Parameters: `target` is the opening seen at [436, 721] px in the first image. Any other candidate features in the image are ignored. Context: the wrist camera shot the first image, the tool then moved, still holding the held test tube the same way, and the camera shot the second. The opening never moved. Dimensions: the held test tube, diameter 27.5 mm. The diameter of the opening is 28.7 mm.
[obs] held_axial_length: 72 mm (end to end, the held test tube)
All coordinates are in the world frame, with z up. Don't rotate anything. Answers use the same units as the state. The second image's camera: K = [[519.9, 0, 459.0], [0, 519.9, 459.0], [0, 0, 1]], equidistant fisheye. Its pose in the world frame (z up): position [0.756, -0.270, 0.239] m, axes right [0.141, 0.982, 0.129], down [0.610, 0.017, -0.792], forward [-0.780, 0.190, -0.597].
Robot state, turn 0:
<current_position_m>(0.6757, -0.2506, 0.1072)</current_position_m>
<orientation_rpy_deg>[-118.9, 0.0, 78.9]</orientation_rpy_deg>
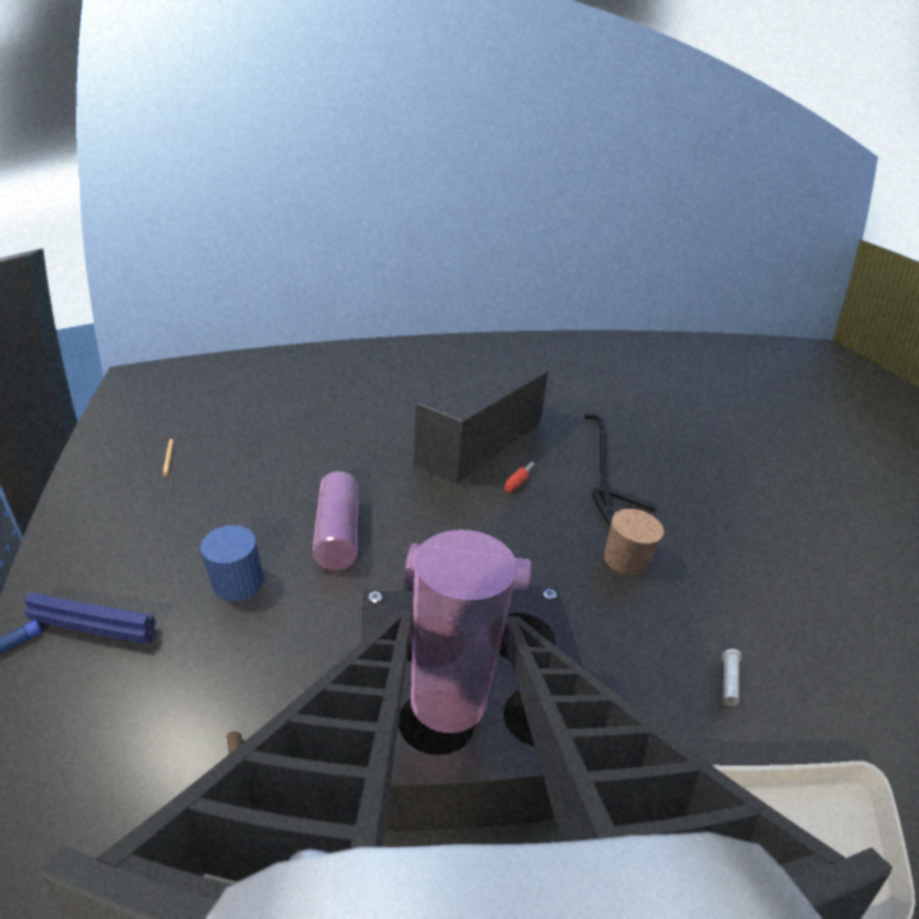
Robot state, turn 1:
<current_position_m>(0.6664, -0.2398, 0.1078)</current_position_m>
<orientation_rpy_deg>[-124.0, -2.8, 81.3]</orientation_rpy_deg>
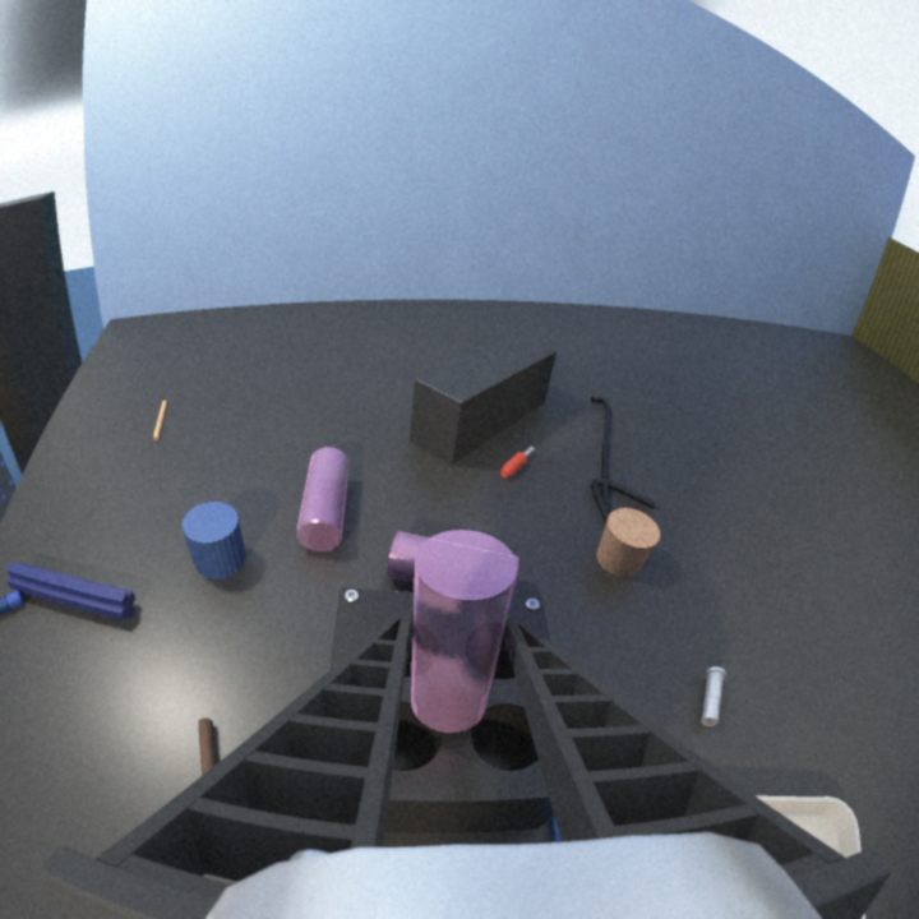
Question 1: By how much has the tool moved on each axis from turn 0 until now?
(-0.0093, 0.0108, 0.0006)
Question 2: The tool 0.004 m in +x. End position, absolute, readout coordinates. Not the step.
(0.6704, -0.2398, 0.1078)
